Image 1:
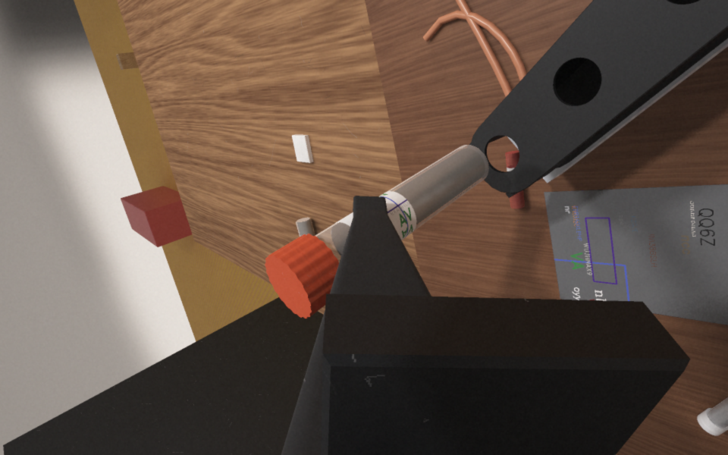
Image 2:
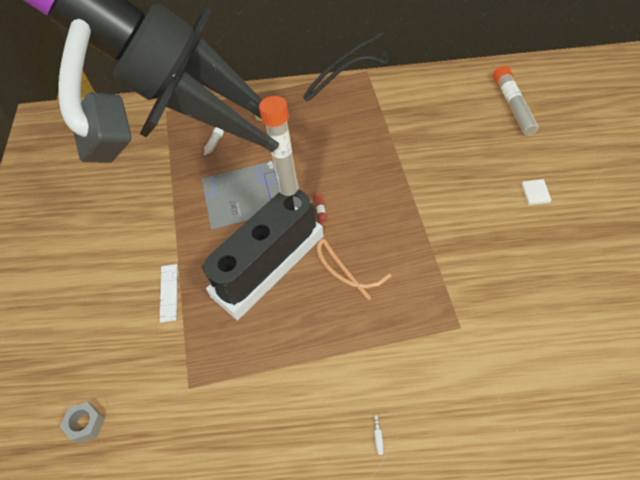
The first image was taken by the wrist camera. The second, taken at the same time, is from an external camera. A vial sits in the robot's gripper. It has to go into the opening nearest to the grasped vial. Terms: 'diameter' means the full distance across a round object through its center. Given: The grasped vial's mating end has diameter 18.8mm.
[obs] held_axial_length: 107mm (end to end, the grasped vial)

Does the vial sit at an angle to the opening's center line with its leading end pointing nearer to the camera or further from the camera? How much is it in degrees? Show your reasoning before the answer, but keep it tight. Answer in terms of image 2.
Leading end at (288,189)
50 mm back along its center line: (281,153)
If it were straight, that would be at (282,157)
The difference has a component of 4.7 px further from the camera
At about 0.82 px/mm, that's 4.7 / 0.82 = 5.7 mm
Its back end leans asin(5.7 / 50) = 7° that way, so its leading end points nearer to the camera
Answer: 7° nearer
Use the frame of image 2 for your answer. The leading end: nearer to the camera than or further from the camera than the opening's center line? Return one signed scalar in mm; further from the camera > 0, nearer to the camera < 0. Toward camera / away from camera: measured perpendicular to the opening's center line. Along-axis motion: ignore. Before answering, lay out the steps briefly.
Image 2: leading end at (288,189), opening at (292,202)
Image 1: leading end at (471,163), opening at (501,154)
Let g be the gap along the axis, d the offset away from image 2's camera, and s the offset to the right in image 2
s ≈ -1.2 mm
In image 2 it looks 14.1 mm out along the axis: 0.58 g + 0.81 d = 14.1
In image 1 it looks -2.0 mm across the axis (down is positive): 0.94 d - 0.35 s = -2.0
Solving: g = 27.9 mm, d = -2.6 mm
Answer: -2.6
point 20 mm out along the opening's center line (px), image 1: (479,164)
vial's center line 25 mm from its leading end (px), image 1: (439,185)
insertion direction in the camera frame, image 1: [0.72, -0.35, 0.60]
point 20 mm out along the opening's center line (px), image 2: (290,191)
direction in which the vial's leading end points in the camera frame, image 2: [0.08, 0.61, 0.79]
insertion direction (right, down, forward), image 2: [0.07, 0.52, 0.85]
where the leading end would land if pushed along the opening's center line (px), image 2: (291,205)
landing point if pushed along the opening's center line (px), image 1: (502,149)
